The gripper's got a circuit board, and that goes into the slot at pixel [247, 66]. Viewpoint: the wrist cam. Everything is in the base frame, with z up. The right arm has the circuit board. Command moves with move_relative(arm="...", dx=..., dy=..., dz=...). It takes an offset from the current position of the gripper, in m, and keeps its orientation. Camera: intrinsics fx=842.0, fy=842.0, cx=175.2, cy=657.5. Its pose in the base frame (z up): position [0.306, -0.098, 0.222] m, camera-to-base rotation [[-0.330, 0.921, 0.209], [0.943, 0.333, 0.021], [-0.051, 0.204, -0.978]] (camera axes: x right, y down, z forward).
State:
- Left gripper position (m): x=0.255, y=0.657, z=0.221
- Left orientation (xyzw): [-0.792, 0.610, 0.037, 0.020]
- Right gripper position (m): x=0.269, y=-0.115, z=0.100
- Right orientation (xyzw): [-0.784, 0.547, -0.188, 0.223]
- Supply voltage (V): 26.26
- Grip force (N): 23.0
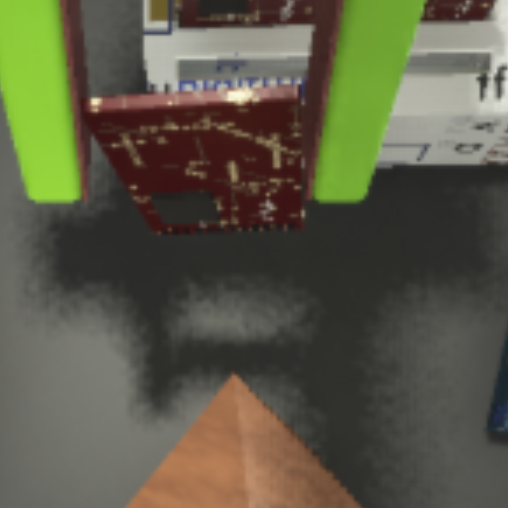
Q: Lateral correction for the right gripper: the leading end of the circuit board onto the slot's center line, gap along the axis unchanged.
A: move_relative(arm="right", dx=-0.036, dy=-0.009, dz=0.000)
